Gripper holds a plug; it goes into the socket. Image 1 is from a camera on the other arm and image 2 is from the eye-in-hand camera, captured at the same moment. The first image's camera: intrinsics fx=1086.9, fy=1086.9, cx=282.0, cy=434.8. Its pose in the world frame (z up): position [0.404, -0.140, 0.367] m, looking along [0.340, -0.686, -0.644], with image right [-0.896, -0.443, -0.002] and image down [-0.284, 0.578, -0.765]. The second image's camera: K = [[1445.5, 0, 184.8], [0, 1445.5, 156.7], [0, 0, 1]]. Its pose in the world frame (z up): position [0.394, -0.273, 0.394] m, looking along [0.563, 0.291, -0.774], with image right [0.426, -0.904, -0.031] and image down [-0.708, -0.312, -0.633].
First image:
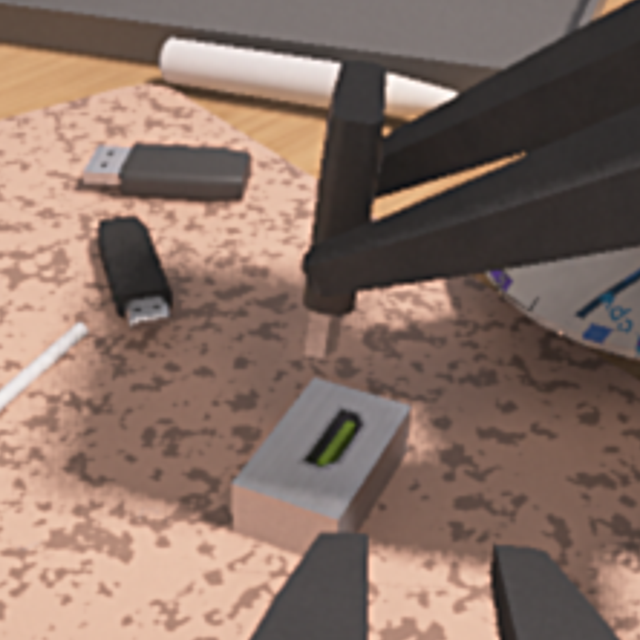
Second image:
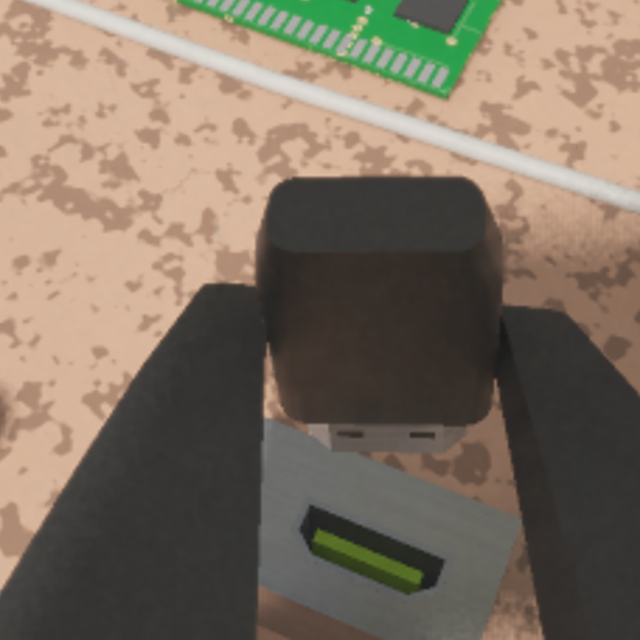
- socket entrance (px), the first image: [336, 438]
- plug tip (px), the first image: [324, 326]
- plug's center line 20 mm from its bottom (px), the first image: [342, 211]
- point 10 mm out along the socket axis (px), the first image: [338, 388]
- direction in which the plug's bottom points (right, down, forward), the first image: [-0.09, 0.69, 0.72]
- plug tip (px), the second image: [387, 429]
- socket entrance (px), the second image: [368, 553]
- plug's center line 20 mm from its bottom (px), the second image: [381, 328]
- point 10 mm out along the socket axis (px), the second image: [375, 508]
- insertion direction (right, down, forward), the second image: [0.03, 0.63, 0.77]
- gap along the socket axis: 20.8 mm
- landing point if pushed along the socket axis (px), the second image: [371, 530]
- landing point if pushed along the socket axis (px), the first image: [321, 436]

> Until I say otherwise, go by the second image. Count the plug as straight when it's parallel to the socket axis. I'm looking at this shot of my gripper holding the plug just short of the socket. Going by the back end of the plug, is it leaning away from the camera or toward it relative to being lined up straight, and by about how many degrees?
Toward the camera, 7°

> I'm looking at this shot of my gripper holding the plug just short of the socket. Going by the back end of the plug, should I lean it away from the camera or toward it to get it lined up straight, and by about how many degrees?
Away from the camera, 7°

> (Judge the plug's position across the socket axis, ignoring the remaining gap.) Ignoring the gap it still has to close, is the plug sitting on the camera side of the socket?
No

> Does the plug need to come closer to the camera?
Yes.

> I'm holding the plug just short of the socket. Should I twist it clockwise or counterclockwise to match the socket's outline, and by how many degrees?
Clockwise, 20 degrees.

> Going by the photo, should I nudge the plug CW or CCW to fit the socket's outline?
Nudge it 20° CW.

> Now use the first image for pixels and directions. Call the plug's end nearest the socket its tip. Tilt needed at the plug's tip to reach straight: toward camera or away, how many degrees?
Toward, 6°
